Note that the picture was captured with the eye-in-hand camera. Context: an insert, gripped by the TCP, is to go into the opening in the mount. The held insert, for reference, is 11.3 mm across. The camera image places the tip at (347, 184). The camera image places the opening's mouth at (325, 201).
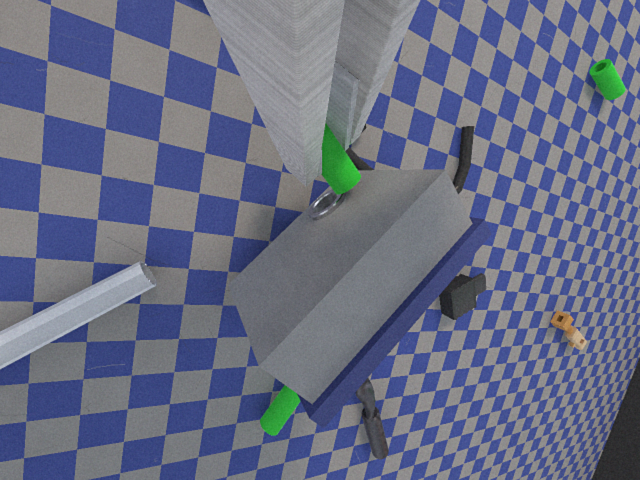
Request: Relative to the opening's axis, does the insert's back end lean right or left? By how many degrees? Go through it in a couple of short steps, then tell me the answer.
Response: Tip at (347, 184)
10 mm back along its center line: (332, 162)
If it were straight, that would be at (332, 162)
The difference has a component of 0.0 px right
At about 2.88 px/mm, that's 0.0 / 2.88 = 0.0 mm
Its back end leans asin(0.0 / 10) = 0° that way
Answer: 0°
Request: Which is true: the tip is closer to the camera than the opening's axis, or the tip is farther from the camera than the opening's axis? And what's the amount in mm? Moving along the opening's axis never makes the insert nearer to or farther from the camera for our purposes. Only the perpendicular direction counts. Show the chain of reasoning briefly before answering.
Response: Tip at (347, 184), opening at (325, 201)
Gap along the axis ≈ 2.2 mm
Pushed straight in, it lands at (351, 188)
Its miss has a component of 5.7 px closer to the camera
Scale that way ≈ 0.93 px/mm
Offset = 5.7 / 0.93 = 6.1 mm
Answer: 6.1 mm closer
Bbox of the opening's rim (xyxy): [313, 191, 337, 211]
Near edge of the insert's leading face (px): (351, 188)
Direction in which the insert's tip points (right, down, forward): [0.58, 0.68, 0.45]
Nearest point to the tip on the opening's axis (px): (321, 197)
